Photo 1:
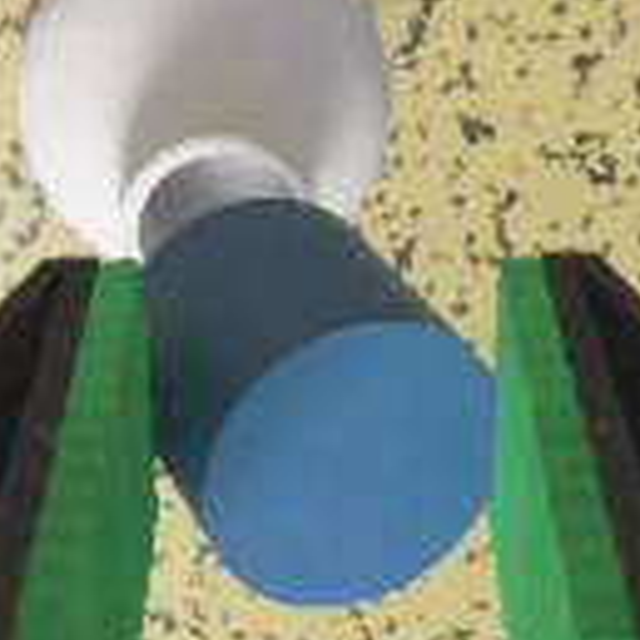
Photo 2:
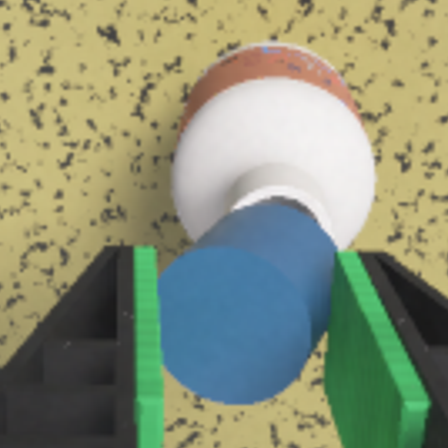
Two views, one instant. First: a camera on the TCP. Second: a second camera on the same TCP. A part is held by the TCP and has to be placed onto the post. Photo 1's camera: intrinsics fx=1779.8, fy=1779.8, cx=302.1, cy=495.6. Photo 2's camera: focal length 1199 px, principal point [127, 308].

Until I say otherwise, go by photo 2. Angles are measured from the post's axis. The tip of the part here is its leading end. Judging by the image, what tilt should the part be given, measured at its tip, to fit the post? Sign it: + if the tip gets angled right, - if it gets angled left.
-16°

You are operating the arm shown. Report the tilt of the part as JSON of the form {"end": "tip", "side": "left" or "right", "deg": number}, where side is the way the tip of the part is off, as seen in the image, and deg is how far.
{"end": "tip", "side": "right", "deg": 16}

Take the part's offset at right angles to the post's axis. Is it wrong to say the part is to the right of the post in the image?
Yes

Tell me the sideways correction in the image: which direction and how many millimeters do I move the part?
Right, 1 mm

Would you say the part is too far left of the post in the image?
Yes

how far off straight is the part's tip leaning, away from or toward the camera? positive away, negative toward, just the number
+3°
